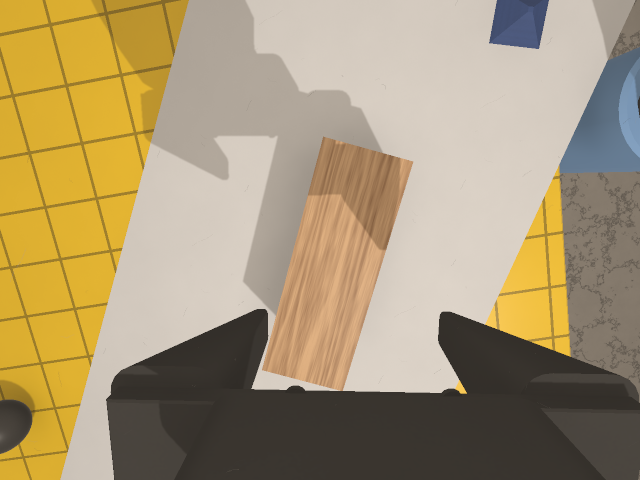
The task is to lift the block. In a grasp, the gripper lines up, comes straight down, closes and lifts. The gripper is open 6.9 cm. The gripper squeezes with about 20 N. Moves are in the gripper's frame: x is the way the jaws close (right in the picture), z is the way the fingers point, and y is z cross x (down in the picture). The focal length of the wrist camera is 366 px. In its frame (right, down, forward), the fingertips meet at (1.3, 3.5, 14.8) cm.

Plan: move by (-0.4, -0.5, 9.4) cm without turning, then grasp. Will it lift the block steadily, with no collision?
Yes.

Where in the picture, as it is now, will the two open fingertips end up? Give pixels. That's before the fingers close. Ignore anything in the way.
(285, 261) and (390, 263)
